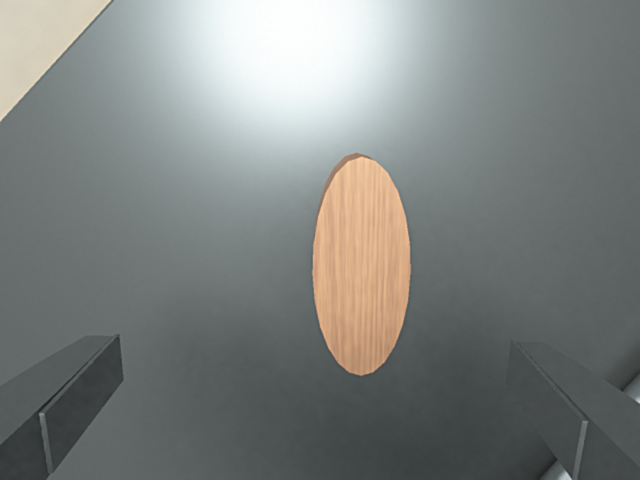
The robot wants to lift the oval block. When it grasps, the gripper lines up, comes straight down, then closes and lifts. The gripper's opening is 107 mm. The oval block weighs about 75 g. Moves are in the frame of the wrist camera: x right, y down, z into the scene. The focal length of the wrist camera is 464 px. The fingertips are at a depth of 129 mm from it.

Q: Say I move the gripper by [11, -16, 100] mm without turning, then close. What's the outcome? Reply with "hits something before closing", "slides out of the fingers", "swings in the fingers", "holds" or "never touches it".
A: holds
